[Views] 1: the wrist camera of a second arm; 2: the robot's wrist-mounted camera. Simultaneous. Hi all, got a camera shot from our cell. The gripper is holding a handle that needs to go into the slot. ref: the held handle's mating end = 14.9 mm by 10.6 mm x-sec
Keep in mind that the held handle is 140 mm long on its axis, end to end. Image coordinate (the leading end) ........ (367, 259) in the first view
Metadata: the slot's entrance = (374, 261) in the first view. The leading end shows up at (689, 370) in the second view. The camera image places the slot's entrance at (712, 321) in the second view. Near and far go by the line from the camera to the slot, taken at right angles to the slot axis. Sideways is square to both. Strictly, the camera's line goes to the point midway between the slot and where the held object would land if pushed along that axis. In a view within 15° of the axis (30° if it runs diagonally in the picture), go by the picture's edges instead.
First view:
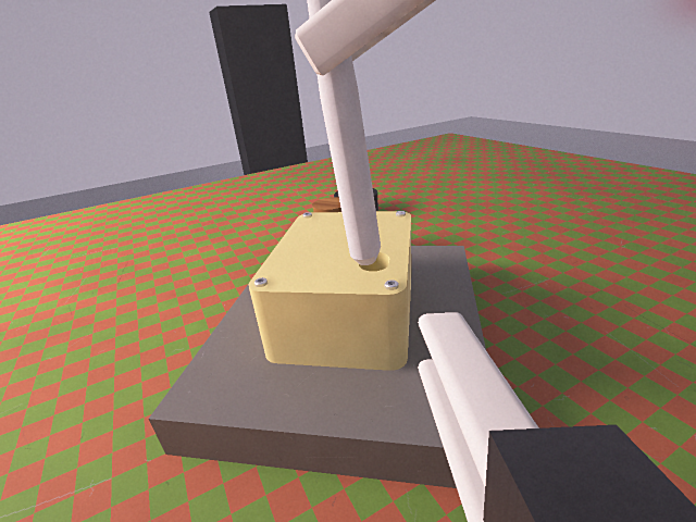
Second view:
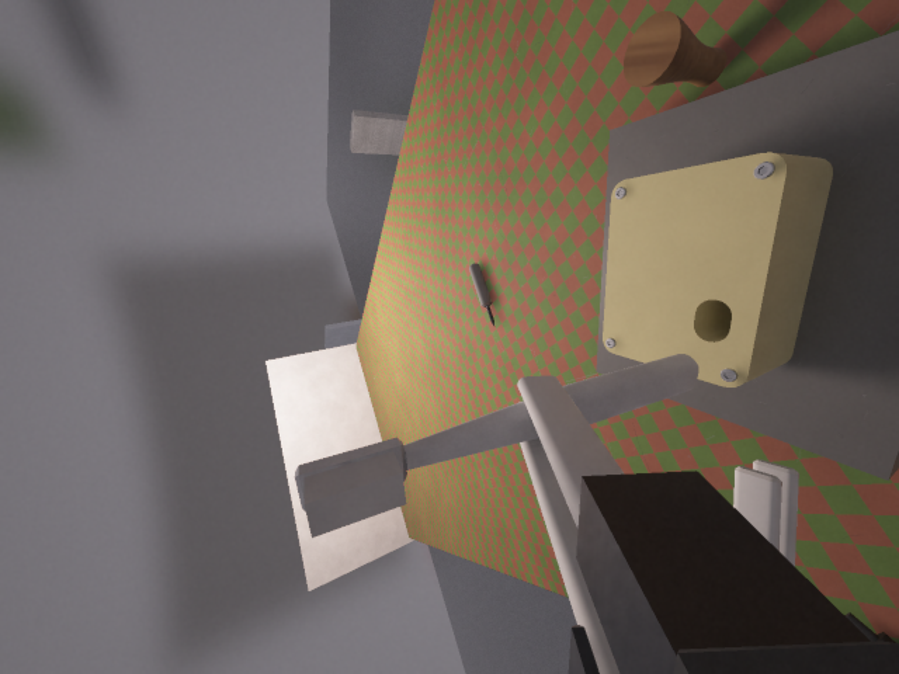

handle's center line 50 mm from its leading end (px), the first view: (343, 116)
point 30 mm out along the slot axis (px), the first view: (370, 192)
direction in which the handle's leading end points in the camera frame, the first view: [0.17, 0.87, 0.46]
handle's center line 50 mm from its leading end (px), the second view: (589, 401)
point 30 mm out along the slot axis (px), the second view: (664, 335)
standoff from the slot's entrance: 10.5 mm
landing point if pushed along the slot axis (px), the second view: (705, 364)
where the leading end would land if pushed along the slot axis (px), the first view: (368, 283)
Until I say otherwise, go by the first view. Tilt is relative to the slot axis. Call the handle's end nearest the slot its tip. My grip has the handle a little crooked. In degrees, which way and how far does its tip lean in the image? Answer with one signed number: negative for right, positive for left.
-5°
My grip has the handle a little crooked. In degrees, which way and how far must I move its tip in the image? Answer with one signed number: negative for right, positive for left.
5°
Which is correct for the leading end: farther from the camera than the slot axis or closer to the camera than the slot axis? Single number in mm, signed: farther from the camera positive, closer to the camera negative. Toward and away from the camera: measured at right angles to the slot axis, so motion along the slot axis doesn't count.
-17.6
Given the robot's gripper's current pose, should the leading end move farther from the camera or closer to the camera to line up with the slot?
farther
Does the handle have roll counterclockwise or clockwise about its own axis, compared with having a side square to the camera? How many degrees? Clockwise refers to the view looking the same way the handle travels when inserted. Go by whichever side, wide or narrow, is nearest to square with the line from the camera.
clockwise, 13°
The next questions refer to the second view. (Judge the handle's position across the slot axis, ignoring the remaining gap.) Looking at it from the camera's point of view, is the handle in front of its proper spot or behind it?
behind
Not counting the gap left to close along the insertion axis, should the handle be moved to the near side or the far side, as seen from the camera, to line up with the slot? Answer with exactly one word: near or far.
near
